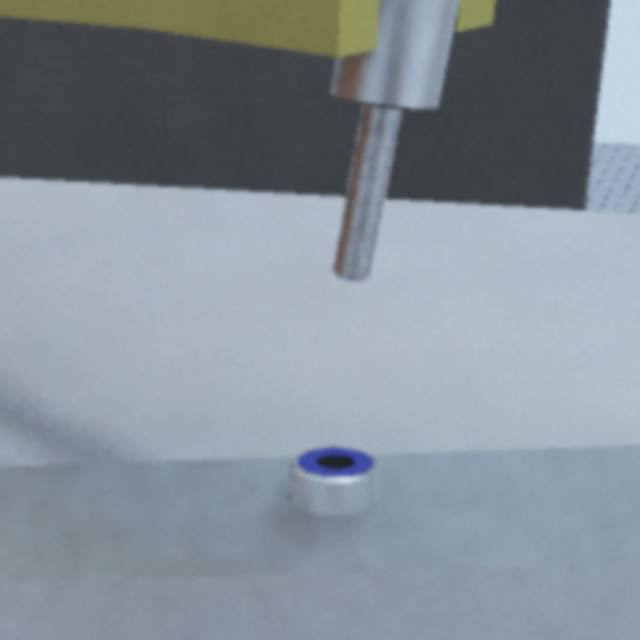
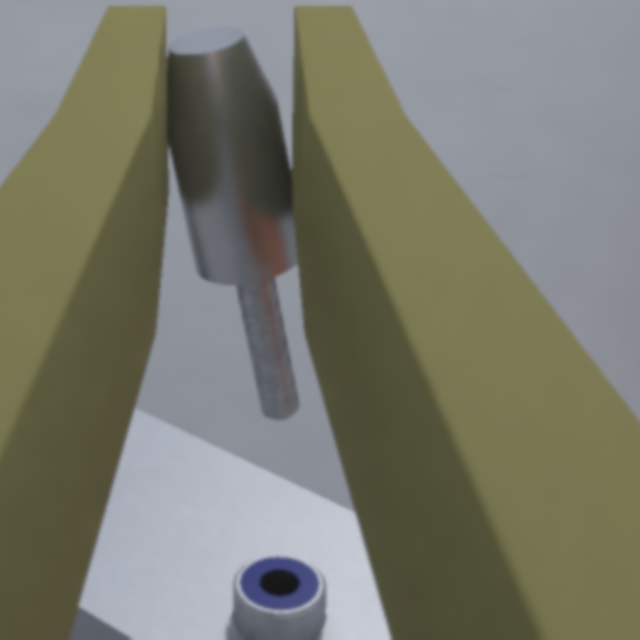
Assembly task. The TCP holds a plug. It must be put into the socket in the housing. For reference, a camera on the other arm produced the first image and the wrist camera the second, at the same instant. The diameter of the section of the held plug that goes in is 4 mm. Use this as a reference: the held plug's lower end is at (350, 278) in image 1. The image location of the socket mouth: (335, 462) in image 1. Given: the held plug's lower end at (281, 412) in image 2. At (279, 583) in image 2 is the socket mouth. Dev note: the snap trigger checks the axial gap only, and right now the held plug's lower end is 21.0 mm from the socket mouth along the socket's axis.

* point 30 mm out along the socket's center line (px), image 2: (283, 339)
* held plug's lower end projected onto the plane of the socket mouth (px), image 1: (339, 463)
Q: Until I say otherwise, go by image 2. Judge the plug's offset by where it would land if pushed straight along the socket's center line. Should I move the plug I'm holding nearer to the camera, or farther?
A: I should move it nearer.
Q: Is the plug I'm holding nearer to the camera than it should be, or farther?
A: It's farther than it should be.
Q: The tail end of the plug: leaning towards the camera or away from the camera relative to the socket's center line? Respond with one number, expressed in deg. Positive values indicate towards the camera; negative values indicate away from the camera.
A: 0
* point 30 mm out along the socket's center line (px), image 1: (350, 191)
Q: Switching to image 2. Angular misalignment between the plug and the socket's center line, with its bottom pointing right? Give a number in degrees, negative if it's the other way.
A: 11
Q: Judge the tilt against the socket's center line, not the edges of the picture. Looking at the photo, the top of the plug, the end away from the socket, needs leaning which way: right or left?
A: right
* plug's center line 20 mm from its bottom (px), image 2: (246, 239)
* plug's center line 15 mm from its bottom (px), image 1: (377, 131)
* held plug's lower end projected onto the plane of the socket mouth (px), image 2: (279, 579)
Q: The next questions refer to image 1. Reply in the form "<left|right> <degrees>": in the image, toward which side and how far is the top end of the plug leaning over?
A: right 8
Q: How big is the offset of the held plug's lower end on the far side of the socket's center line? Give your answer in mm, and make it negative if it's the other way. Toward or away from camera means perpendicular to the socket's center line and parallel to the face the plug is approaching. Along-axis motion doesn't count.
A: -0.4
